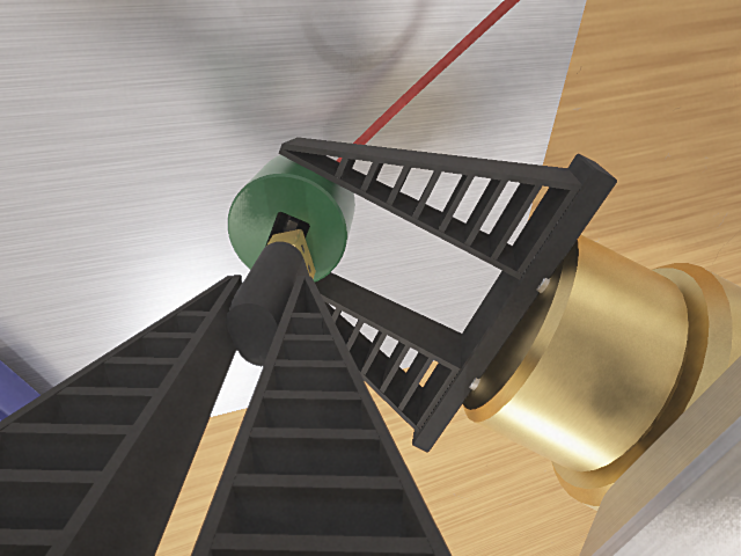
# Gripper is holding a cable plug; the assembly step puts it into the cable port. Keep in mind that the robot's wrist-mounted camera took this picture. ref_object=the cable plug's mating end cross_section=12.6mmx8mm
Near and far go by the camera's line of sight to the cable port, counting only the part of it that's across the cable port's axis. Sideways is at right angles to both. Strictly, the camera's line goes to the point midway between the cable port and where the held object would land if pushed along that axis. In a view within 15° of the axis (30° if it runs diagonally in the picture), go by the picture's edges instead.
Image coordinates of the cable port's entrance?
(286, 239)

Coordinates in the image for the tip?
(294, 254)

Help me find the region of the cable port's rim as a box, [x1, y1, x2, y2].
[262, 210, 311, 267]

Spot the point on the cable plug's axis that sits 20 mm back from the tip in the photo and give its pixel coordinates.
(276, 291)

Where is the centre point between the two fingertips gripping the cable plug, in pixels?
(272, 300)

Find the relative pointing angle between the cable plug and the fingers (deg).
2

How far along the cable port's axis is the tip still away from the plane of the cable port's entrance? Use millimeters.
0.9 mm

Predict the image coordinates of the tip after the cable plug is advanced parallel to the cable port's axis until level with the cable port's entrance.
(295, 252)

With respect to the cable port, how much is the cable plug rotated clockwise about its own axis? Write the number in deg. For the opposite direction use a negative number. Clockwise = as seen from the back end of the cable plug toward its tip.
-37

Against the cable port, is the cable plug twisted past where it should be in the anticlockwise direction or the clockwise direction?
anticlockwise

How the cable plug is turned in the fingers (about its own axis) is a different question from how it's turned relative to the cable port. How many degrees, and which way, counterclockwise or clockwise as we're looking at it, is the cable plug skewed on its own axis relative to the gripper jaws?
14 degrees counterclockwise

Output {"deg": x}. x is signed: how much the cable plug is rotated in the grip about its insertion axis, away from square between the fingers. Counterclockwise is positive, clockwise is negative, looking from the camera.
{"deg": 14}

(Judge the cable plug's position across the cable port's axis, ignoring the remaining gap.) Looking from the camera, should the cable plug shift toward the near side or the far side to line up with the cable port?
Near side
